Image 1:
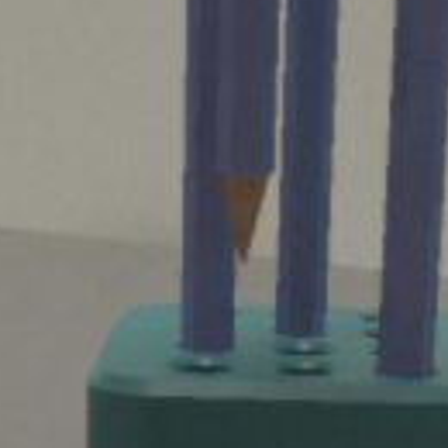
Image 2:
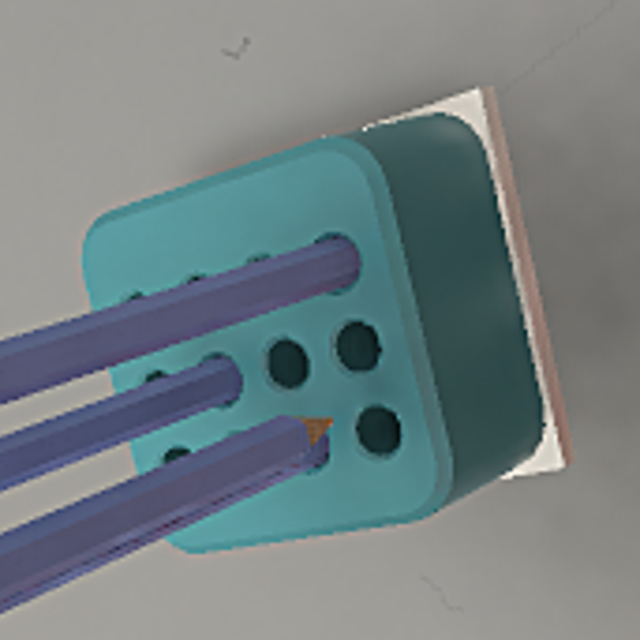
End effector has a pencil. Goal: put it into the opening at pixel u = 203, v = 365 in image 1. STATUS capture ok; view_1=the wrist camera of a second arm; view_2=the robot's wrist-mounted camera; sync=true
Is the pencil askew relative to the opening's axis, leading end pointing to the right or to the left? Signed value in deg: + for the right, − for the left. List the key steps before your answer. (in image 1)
Leading end at (242, 262)
20 mm back along its center line: (247, 96)
If it were straight, that would be at (247, 96)
The difference has a component of 0.0 px to the right
At about 8.33 px/mm, that's 0.0 / 8.33 = 0.0 mm
Its rear end leans asin(0.0 / 20) = 0° that way
Answer: 0

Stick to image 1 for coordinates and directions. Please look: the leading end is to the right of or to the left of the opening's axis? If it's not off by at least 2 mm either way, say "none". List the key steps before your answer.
Leading end at (242, 262), opening at (203, 365)
Gap along the axis ≈ 13.5 mm
Pushed straight in, it lands at (240, 369)
Its miss has a component of 36.7 px to the right
Scale that way ≈ 7.92 px/mm
Offset = 36.7 / 7.92 = 4.6 mm
Answer: right

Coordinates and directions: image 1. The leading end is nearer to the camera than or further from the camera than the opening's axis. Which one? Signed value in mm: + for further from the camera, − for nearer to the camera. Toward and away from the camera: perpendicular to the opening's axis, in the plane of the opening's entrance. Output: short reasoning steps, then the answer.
Image 1: leading end at (242, 262), opening at (203, 365)
Image 2: leading end at (331, 420), opening at (376, 432)
Let g be the gap along the axis, d the offset away from image 1's camera, and s the offset to the right in image 1
s ≈ 4.6 mm
In image 1 it looks 12.8 mm out along the axis: 0.98 g + 0.2 d = 12.8
In image 2 it looks 4.9 mm out along the axis: 0.54 g + 0.82 d - 0.16 s = 4.9
Solving: g = 13.5 mm, d = -2.0 mm
Answer: -2.0

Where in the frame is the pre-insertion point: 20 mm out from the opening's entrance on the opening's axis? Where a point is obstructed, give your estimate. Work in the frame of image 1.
(206, 207)

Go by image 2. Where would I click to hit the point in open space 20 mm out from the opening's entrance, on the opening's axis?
(304, 465)

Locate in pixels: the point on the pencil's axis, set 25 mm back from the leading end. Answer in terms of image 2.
(232, 464)

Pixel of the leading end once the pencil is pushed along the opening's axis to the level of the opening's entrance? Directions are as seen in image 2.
(379, 399)

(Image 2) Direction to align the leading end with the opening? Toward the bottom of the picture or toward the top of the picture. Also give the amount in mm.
4.2 mm down
